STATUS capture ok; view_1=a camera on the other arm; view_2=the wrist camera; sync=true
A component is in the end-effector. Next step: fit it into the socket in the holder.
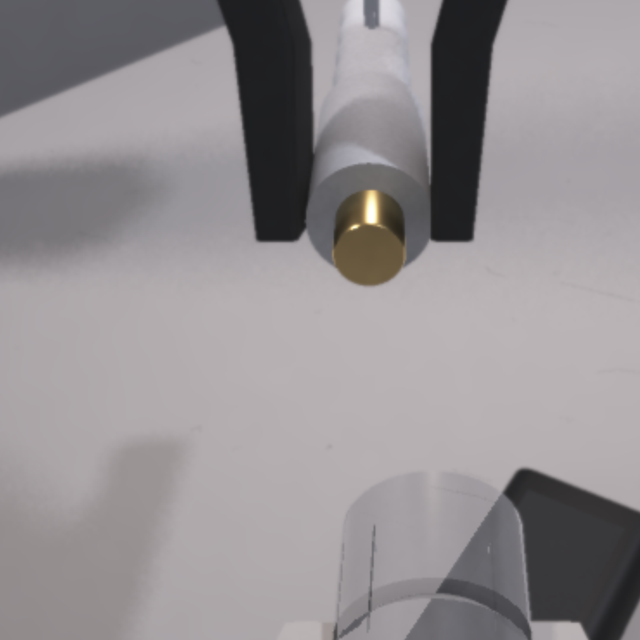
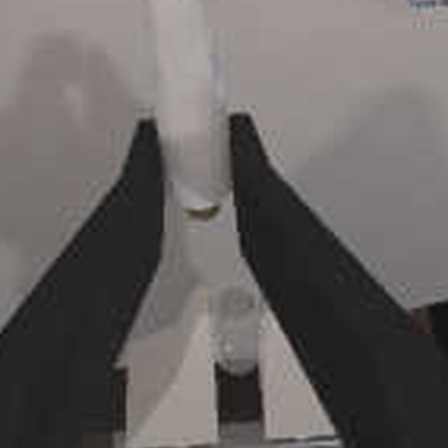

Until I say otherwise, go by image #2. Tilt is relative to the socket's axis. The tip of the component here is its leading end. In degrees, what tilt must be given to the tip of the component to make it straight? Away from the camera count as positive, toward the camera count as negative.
+6°
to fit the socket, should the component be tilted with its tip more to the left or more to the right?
left
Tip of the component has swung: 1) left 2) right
2
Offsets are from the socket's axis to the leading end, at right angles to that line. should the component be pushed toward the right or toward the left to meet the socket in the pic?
toward the right
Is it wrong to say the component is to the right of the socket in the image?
Yes
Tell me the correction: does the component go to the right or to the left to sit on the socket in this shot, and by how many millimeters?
To the right, 6.6 millimeters
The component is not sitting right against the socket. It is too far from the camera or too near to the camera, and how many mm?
Too far from the camera, by 1.4 mm.
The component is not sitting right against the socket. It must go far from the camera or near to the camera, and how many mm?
Near to the camera, by 1.4 mm.
